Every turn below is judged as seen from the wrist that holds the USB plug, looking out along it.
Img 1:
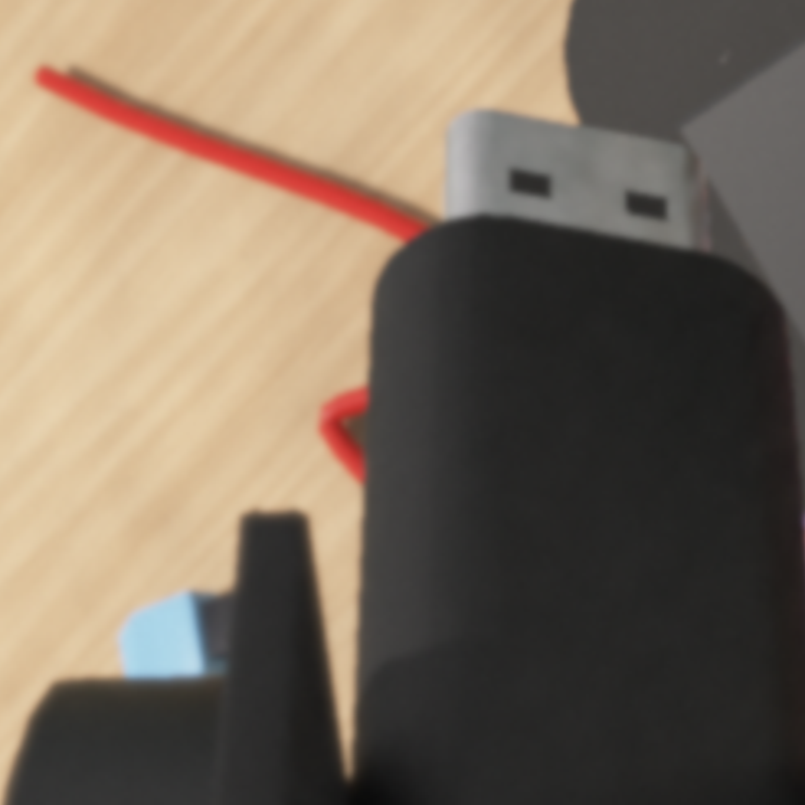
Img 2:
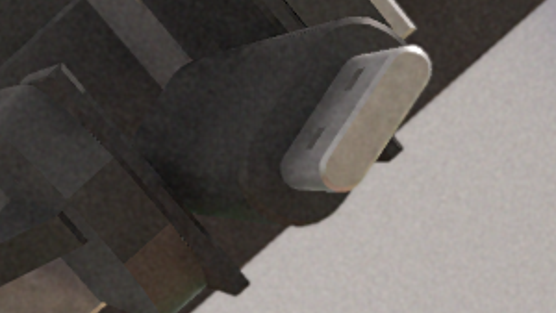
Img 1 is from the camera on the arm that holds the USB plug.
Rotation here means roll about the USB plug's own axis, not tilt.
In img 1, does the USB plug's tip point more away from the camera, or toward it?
away
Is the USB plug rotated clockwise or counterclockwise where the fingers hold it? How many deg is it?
15.9° clockwise
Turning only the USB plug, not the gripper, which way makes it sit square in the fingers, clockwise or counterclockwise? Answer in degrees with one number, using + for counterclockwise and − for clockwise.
15.9
